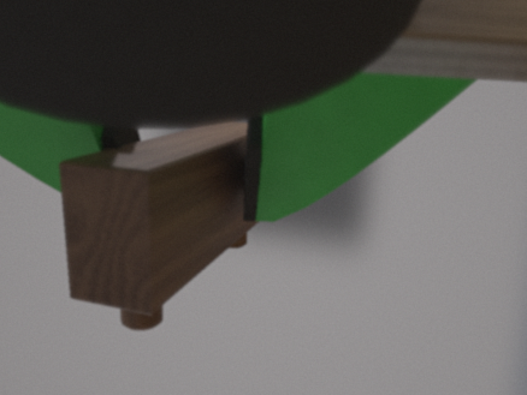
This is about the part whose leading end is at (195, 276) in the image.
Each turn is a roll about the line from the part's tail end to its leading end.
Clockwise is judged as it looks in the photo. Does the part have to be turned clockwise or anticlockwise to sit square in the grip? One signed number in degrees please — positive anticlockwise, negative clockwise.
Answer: 20
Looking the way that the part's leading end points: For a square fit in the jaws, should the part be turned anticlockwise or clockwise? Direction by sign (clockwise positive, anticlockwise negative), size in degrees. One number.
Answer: -20
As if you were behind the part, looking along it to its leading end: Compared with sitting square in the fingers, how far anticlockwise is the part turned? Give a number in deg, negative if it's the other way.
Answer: -20
